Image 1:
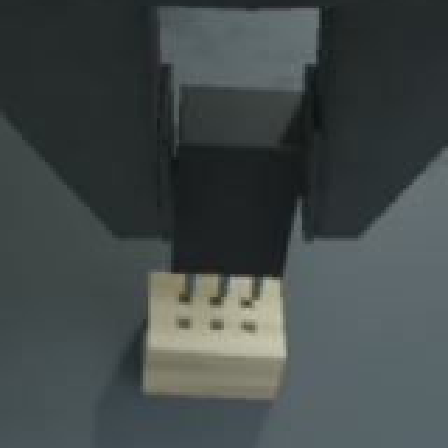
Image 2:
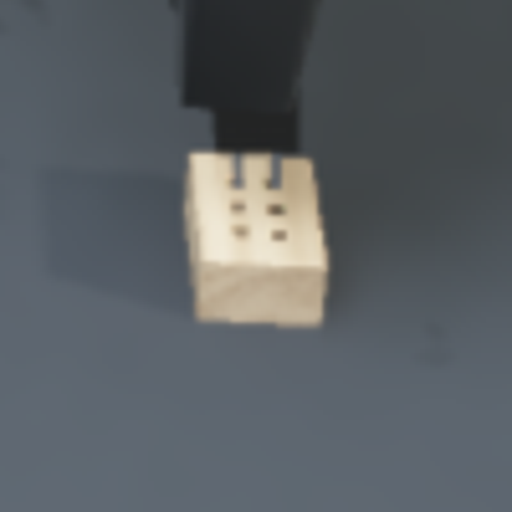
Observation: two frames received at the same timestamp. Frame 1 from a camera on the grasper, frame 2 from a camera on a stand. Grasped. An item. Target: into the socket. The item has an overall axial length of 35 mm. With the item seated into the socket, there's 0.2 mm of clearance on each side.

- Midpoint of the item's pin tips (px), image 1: [221, 281]
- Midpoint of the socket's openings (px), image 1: [216, 312]
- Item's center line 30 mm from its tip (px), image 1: [239, 142]
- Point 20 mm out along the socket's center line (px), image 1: [232, 224]
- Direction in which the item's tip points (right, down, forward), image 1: [-0.08, 0.67, 0.74]
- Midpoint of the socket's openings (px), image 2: [257, 207]
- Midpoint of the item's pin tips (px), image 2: [254, 161]
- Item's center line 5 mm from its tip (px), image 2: [253, 134]
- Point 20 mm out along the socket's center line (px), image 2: [266, 102]
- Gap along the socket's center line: 9 mm
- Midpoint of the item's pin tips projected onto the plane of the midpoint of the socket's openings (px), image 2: [250, 206]
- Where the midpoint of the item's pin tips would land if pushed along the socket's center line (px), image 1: [215, 316]
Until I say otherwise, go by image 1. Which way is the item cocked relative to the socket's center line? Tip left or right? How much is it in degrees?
Right, 1.8 degrees
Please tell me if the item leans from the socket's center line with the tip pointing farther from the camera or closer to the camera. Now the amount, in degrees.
Farther, 4.9 degrees
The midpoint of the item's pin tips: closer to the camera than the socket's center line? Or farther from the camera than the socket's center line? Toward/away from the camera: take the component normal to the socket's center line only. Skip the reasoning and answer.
Closer
